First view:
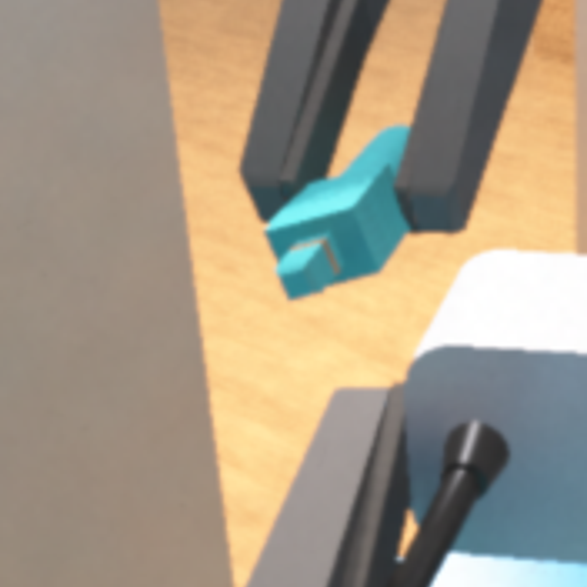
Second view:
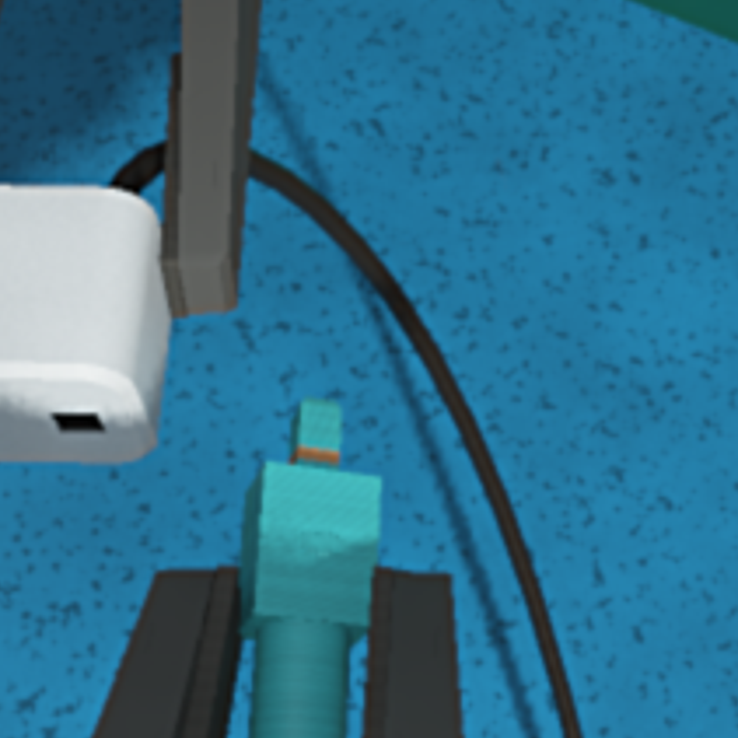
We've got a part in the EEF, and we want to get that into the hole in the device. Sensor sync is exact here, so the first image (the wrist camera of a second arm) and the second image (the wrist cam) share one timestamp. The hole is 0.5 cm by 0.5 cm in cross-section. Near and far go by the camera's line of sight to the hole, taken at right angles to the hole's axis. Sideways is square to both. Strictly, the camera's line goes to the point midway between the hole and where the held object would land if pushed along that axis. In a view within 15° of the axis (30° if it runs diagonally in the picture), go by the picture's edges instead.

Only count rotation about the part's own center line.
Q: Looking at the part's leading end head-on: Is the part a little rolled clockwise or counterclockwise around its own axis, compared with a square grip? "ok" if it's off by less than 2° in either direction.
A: Counterclockwise

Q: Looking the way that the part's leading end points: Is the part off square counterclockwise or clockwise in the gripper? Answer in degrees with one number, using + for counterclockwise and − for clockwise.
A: -19

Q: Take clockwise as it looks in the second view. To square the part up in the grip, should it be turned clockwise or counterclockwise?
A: Counterclockwise

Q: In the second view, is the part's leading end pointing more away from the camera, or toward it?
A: Away

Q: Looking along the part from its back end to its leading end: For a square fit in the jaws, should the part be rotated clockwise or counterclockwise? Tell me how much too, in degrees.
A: Counterclockwise, 19°
